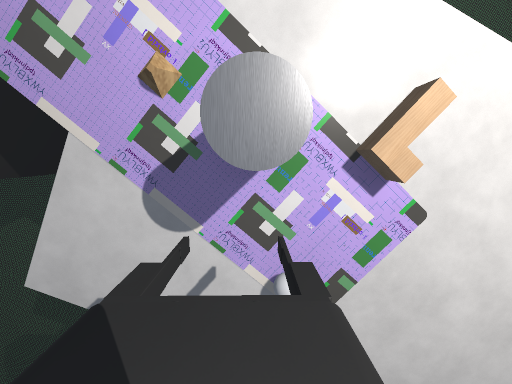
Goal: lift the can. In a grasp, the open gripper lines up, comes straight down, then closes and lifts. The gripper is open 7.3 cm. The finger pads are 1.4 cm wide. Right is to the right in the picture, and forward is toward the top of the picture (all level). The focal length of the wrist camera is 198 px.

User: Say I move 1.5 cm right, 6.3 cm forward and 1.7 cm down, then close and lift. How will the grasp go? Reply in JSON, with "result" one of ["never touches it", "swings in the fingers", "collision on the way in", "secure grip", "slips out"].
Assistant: {"result": "slips out"}

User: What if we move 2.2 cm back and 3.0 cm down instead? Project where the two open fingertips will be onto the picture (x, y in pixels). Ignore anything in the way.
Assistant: (200, 251) and (273, 251)

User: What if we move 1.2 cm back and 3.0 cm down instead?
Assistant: (199, 241) and (273, 241)

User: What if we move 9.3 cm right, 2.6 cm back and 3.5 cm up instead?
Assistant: (313, 300) and (418, 300)

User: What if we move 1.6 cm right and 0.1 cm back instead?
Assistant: (209, 245) and (297, 244)

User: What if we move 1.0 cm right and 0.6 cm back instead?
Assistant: (201, 250) and (289, 249)

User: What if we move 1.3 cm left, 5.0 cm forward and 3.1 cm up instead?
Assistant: (147, 191) and (264, 191)

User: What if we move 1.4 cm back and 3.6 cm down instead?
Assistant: (201, 241) and (273, 240)

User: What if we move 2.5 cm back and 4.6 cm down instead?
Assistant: (204, 246) and (271, 246)
